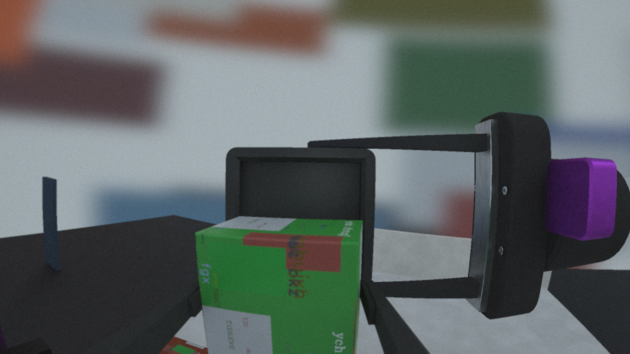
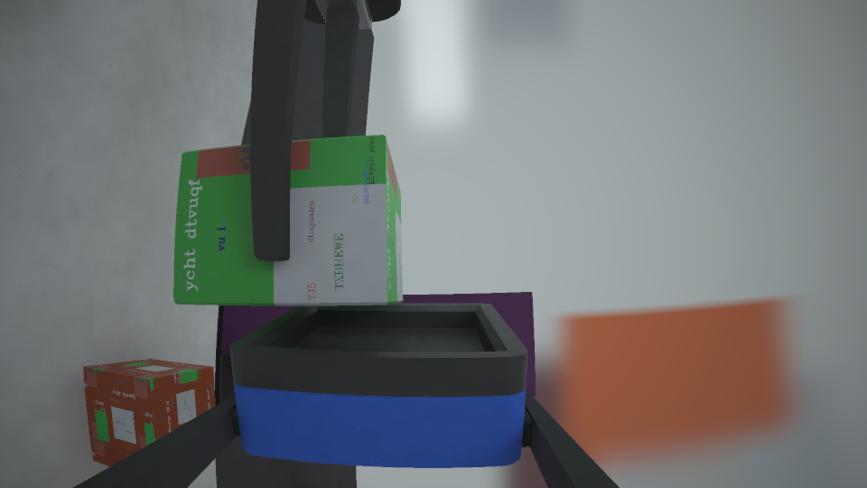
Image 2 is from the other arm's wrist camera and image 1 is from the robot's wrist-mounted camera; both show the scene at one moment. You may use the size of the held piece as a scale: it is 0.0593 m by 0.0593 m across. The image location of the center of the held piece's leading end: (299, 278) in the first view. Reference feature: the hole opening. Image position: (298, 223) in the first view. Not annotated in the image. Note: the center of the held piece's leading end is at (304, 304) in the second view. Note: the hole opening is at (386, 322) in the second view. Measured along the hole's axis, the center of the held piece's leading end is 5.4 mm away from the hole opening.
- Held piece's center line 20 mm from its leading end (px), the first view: (288, 293)
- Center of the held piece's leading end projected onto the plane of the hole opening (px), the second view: (304, 321)
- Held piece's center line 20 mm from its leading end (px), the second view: (303, 241)
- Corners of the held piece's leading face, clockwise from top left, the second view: (177, 304), (256, 303), (401, 302), (385, 304)
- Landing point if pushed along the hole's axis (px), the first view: (300, 274)
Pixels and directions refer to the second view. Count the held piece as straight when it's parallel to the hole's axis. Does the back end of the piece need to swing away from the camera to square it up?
No
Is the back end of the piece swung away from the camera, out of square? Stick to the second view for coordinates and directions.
Yes
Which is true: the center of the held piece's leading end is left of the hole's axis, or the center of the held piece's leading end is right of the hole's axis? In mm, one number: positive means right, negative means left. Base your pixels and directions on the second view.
-25.8
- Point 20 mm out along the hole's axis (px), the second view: (386, 258)
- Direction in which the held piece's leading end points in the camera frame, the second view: [0.03, 0.99, -0.12]
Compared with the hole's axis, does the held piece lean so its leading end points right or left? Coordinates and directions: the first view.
Right
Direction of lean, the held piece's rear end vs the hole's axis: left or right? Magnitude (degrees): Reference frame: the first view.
9° left
